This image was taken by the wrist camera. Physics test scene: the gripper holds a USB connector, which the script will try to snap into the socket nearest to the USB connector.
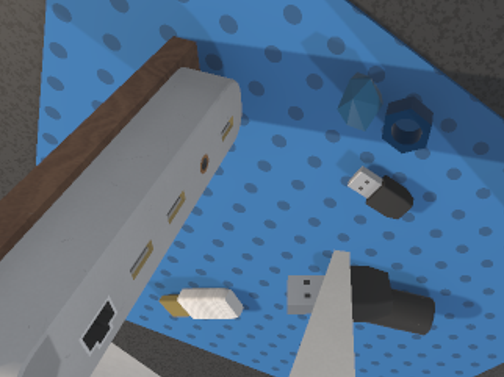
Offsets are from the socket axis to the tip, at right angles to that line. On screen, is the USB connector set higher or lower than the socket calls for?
lower

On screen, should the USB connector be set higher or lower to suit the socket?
higher

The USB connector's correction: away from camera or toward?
Away from the camera.

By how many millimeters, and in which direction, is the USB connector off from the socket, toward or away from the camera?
1.8 mm toward the camera

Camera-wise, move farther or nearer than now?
Farther

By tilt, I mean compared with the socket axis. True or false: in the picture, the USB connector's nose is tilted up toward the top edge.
False

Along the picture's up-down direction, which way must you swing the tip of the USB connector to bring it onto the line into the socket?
Upward

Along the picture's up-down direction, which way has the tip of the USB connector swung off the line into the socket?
Downward

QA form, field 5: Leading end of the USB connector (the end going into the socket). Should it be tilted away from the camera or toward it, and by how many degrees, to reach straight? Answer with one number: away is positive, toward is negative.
6.8°

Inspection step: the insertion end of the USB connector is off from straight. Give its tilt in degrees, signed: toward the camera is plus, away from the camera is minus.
6.8°

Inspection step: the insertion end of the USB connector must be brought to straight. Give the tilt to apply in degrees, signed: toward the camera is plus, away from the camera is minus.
-6.8°
